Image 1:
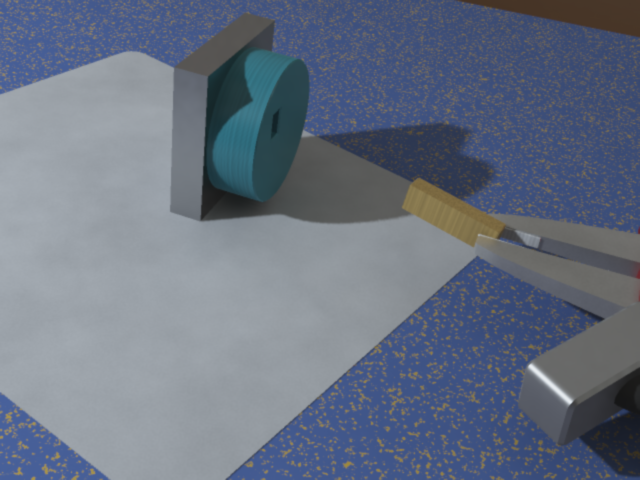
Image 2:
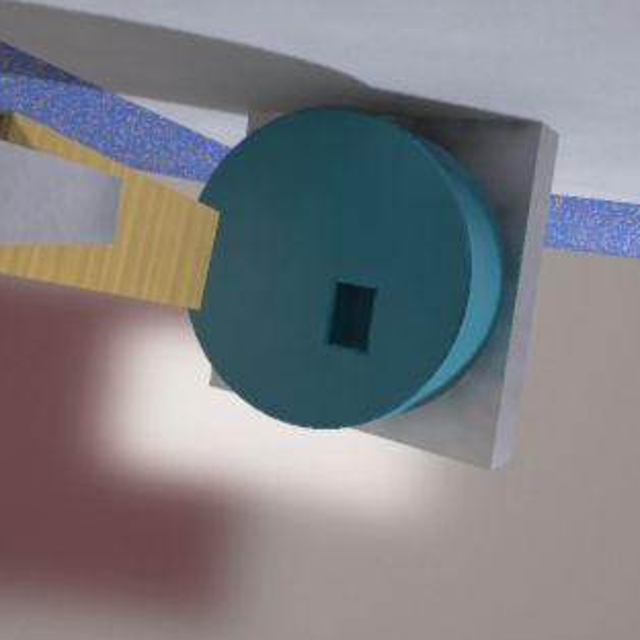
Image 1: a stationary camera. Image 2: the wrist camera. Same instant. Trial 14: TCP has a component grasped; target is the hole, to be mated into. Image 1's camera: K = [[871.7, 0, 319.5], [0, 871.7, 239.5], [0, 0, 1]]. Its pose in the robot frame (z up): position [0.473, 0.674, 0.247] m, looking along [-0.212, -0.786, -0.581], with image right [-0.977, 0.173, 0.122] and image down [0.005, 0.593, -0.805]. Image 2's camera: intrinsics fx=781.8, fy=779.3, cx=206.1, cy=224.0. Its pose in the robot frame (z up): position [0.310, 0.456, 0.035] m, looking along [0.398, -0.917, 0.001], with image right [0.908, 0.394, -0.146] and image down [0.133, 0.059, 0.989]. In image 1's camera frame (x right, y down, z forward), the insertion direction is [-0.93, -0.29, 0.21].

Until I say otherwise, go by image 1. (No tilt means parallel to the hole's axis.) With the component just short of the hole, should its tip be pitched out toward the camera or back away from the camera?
Out toward the camera
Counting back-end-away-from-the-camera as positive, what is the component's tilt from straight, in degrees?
-7 degrees
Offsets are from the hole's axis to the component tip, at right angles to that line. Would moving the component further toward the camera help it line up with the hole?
No
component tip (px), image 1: (409, 192)
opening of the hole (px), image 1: (275, 124)
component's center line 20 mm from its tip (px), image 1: (448, 213)
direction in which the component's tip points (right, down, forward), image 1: [-0.83, -0.48, 0.29]
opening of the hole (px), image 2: (349, 316)
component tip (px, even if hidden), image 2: (182, 256)
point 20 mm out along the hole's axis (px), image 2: (303, 317)
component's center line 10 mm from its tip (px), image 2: (147, 244)
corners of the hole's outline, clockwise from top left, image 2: (335, 281), (374, 288), (364, 352), (326, 343)
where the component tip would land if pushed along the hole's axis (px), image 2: (389, 274)
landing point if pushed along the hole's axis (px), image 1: (267, 150)
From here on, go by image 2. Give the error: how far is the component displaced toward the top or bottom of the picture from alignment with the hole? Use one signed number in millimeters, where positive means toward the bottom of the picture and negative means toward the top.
-9.1 mm
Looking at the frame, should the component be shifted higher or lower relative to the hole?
Lower
